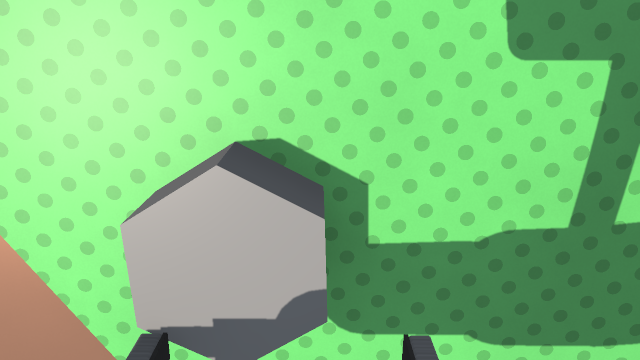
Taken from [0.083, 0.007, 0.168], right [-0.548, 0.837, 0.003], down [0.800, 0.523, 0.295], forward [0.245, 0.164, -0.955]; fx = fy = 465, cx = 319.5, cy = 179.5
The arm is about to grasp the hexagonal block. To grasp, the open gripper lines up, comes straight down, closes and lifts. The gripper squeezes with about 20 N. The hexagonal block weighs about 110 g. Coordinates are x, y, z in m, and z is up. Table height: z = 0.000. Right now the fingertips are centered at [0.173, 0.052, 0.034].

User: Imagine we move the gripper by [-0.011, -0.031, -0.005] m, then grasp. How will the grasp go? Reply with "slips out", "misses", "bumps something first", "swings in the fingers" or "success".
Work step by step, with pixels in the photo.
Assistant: Open fingertips: [105, 268] and [343, 270]
Their height above the table: 0.029 m
Way in: clear.
The fingers overlap it by 0.004 m from their tips.
Width at the pads: 0.063 m
Once gripped, the pads press on it head-on.
Weight: about 110 g
Center of mass: [236, 252], 0.000 m horizontally from the middle of where it's gripped
The pads can hold that.
Answer: success
